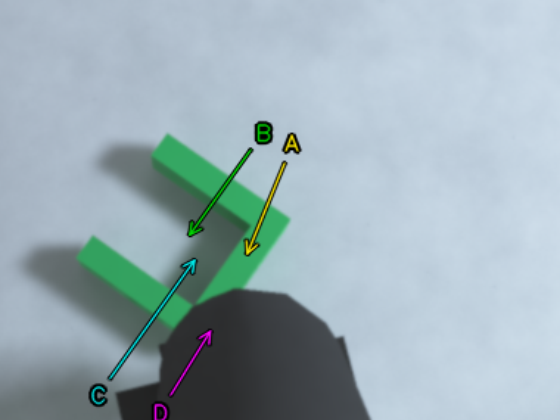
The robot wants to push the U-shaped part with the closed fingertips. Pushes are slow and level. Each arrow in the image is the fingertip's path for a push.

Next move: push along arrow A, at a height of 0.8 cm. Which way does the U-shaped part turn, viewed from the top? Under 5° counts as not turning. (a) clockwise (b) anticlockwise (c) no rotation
a
